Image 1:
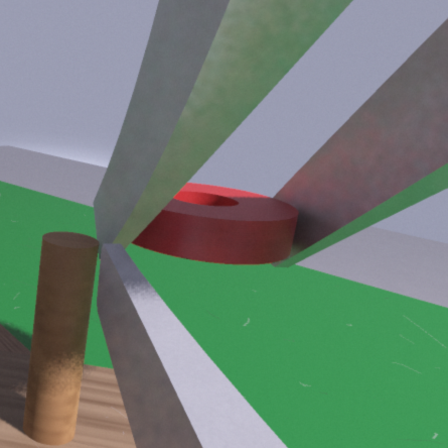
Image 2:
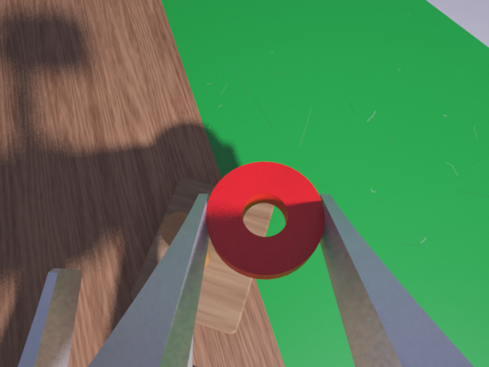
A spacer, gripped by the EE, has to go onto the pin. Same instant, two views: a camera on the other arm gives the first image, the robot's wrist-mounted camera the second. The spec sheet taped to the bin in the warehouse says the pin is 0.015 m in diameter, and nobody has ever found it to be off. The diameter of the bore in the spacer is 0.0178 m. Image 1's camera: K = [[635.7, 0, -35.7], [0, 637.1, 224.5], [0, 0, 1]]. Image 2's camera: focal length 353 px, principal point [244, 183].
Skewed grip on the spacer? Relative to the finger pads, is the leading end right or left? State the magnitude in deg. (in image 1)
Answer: 0 deg
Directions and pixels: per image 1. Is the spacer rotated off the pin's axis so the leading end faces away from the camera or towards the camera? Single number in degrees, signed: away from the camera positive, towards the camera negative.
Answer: 0
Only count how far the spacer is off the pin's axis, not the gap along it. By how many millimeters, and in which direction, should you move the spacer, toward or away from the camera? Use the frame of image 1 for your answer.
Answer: 15.0 mm toward the camera
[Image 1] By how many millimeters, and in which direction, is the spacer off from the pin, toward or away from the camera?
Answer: 15.0 mm away from the camera
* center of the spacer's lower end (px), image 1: [197, 237]
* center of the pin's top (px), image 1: [70, 239]
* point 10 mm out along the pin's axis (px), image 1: [74, 203]
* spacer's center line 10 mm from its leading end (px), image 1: [202, 202]
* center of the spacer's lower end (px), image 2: [264, 223]
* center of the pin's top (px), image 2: [178, 228]
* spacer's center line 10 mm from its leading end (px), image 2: [264, 215]
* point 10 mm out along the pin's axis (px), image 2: [173, 221]
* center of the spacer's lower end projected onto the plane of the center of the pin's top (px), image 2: [263, 223]
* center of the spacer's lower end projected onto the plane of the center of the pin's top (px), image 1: [196, 242]
